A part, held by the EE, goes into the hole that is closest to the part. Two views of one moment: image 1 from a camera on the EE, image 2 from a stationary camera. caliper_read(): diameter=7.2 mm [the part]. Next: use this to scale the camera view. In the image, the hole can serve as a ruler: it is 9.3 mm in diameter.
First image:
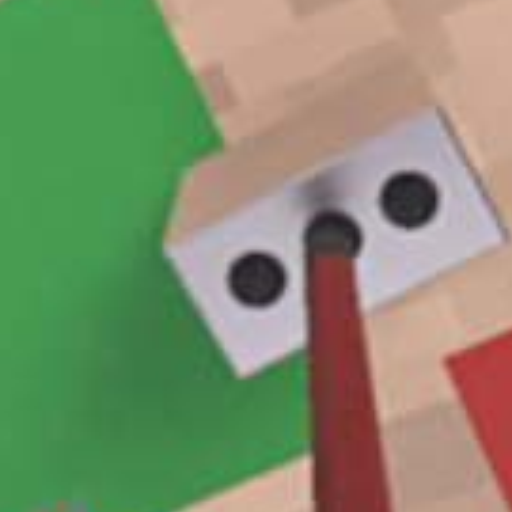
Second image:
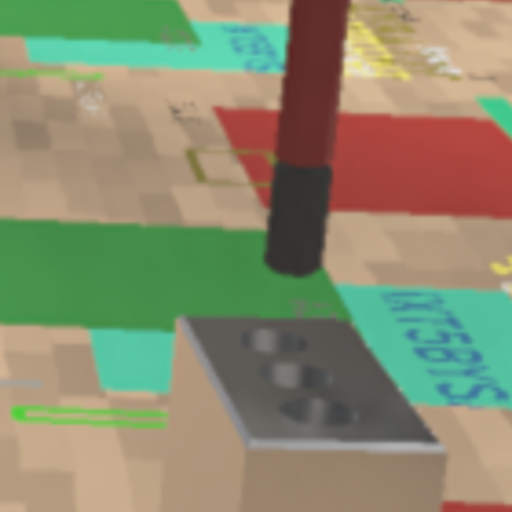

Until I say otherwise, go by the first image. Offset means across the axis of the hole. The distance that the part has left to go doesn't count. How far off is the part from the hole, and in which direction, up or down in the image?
1.4 mm up
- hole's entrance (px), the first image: (332, 240)
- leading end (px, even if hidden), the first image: (327, 252)
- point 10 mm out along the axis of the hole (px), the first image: (334, 256)
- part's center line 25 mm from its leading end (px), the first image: (332, 299)
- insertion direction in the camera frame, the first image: [0.00, -0.43, 0.90]
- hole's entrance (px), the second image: (295, 375)
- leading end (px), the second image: (292, 270)
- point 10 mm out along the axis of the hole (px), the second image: (303, 299)
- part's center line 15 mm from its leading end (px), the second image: (304, 151)
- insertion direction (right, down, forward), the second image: [-0.04, 0.95, 0.32]
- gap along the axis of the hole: 13.7 mm
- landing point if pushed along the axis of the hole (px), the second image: (281, 375)
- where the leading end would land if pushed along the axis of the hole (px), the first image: (325, 230)
